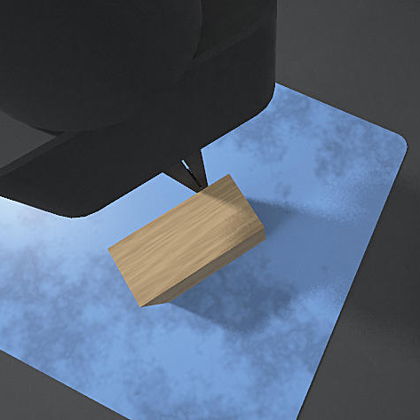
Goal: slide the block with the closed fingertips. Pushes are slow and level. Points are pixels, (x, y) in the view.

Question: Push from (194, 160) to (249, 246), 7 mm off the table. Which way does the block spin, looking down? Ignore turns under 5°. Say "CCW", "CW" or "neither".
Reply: CW
